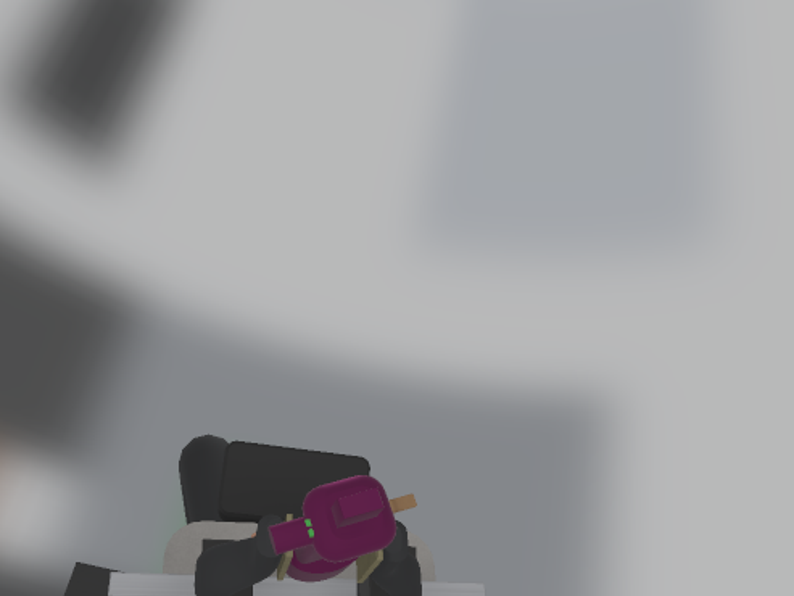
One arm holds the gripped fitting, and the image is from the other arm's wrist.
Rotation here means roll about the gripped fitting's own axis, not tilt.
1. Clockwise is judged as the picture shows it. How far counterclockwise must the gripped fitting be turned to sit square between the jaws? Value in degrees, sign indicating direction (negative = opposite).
-18
